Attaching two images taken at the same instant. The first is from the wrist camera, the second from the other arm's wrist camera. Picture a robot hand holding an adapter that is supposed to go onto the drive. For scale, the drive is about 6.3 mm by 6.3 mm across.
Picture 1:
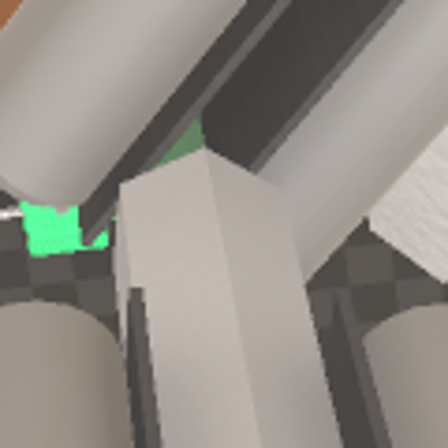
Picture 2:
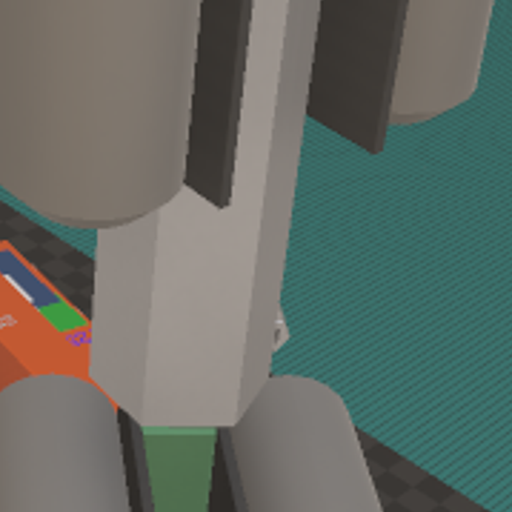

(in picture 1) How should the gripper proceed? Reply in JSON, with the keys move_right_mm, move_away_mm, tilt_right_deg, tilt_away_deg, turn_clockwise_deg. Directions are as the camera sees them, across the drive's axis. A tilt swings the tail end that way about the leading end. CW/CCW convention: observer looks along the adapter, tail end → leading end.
{"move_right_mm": -2.4, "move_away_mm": 1.9, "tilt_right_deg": 0, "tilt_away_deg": 0, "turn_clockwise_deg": 0}
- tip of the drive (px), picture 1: [163, 209]
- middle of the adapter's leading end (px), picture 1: [196, 224]
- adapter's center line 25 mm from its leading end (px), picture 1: [229, 417]
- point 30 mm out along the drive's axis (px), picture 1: [197, 436]
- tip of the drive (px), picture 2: [175, 411]
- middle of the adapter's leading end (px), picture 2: [178, 379]
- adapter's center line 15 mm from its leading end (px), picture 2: [193, 225]
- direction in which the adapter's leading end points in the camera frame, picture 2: [0.00, 0.83, 0.55]
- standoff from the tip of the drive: 6 mm
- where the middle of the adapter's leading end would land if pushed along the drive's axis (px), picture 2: [173, 433]
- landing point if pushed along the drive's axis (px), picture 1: [189, 186]

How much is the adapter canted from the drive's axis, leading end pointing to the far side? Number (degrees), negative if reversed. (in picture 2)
0
